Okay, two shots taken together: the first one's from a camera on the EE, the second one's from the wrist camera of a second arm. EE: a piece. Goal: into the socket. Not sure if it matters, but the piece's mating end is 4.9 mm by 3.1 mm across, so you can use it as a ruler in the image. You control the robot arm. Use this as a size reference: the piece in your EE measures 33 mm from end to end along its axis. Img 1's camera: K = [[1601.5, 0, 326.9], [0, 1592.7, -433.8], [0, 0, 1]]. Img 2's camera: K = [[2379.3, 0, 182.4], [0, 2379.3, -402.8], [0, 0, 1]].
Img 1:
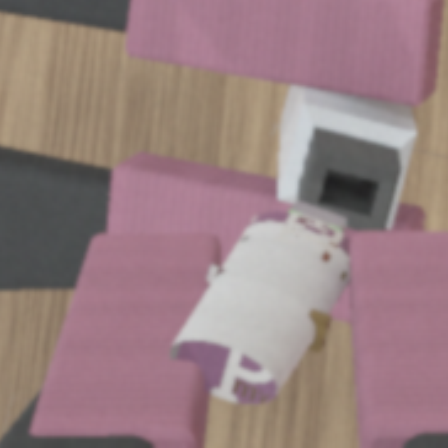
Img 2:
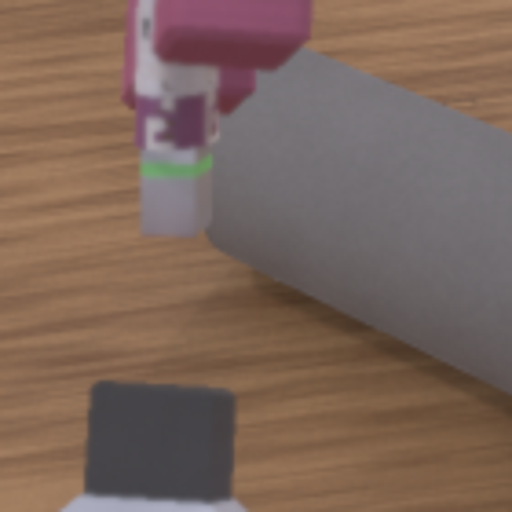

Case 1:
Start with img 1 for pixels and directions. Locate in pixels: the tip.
[317, 225]
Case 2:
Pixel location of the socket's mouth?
[349, 193]
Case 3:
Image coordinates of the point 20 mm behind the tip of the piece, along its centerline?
[265, 306]
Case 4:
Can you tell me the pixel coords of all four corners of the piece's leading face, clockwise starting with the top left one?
[296, 199], [348, 218], [338, 251], [287, 232]
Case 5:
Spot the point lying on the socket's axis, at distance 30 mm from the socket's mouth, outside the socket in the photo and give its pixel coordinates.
[360, 339]
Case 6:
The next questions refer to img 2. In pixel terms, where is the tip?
[176, 230]
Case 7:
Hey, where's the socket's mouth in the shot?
[165, 384]
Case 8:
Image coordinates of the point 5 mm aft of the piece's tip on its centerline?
[176, 138]
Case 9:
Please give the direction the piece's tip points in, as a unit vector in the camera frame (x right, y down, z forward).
[-0.01, 0.99, -0.11]
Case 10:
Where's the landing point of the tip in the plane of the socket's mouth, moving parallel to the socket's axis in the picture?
[167, 384]
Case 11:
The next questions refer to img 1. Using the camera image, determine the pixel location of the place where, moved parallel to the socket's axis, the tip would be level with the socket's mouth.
[317, 191]
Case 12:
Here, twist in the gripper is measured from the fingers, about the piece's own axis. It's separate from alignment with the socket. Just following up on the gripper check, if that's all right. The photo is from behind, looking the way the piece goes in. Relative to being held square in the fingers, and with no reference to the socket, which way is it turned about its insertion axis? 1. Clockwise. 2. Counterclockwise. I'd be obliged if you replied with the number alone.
1
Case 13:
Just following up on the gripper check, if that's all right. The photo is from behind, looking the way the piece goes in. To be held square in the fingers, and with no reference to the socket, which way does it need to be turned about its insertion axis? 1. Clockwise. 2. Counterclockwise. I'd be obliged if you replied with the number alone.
2
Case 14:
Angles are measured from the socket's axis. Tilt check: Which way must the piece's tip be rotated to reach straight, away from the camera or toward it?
The tip must be rotated 5° toward the camera.
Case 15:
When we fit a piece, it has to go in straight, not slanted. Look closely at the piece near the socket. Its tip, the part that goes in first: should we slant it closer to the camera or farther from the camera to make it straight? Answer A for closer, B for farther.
A
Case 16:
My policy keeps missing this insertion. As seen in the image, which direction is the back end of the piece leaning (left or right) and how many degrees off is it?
Left, 12 degrees
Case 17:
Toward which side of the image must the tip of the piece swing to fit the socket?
Left
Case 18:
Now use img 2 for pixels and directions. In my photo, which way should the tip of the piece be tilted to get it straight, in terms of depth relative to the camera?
Toward the camera
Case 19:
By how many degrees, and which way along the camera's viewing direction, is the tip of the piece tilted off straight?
12° away from the camera
